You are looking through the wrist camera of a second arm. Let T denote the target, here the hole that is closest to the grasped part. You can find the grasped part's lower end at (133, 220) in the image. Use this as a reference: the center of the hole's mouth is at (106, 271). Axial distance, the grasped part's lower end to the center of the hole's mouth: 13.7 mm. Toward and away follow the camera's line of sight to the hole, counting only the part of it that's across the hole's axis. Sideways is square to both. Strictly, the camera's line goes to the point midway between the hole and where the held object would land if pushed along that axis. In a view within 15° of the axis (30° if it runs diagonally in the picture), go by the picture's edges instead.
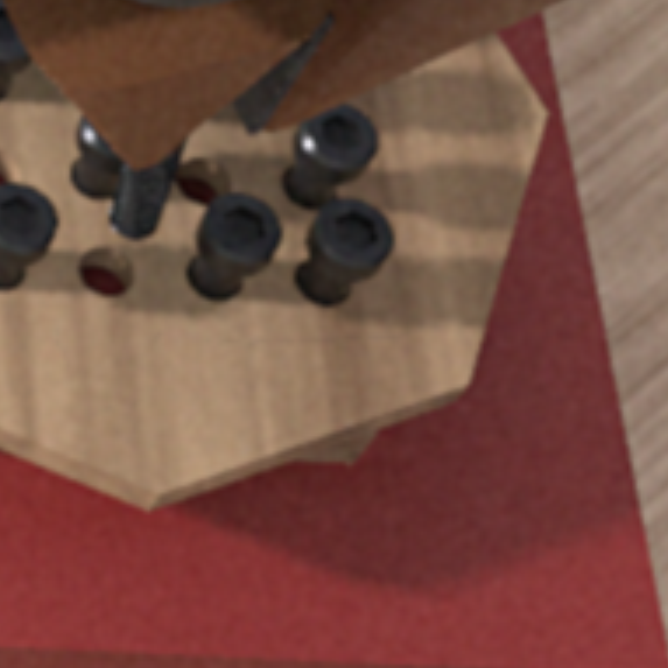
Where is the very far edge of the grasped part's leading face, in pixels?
(142, 202)

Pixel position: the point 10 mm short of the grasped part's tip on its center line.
(148, 172)

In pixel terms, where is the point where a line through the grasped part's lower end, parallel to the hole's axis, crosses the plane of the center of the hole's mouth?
(106, 273)

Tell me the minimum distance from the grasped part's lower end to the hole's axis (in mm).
0 mm
